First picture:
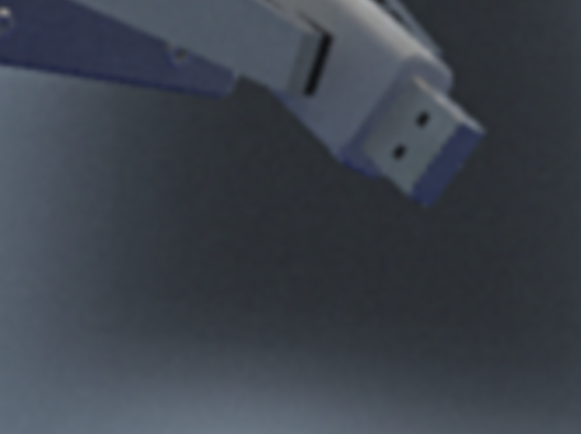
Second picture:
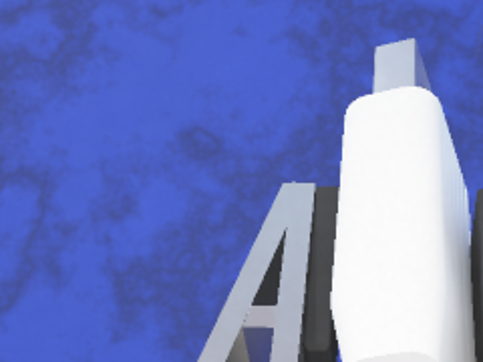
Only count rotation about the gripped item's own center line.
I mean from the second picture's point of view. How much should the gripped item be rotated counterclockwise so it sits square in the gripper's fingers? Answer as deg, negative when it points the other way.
-16

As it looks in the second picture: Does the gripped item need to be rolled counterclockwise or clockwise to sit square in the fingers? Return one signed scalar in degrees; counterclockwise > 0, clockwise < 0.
-16

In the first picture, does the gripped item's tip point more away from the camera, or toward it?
Toward
